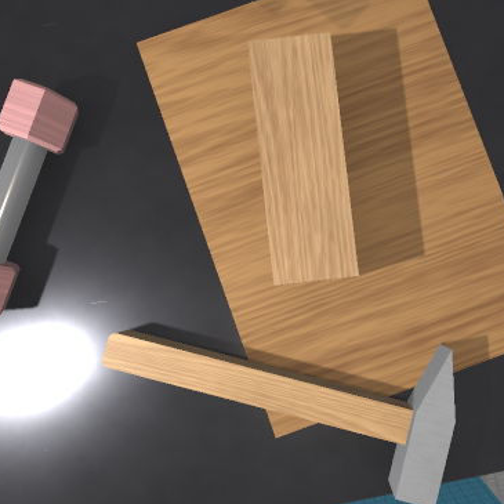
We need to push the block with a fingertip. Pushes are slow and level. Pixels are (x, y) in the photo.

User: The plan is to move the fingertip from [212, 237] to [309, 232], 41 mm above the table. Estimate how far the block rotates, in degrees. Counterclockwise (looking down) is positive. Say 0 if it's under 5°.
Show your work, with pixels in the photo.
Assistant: In the photo, it goes mostly right.
The center of mass is at [303, 166]. Projected to the push's height, it's at [302, 160].
The push's line passes below the center of mass.
Pushing right, below the center of mass, turns it counterclockwise.
Answer: 21
